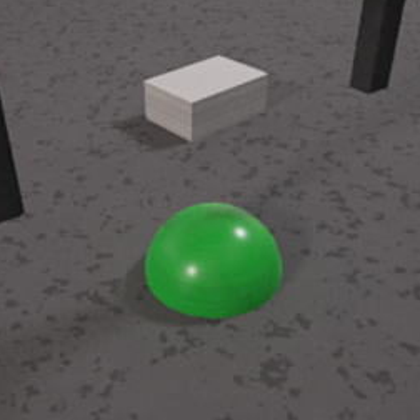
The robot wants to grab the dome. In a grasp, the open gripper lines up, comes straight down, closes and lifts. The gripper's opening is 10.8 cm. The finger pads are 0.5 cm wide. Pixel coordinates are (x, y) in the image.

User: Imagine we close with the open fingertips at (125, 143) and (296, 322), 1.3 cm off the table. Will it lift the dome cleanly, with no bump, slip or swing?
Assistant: No
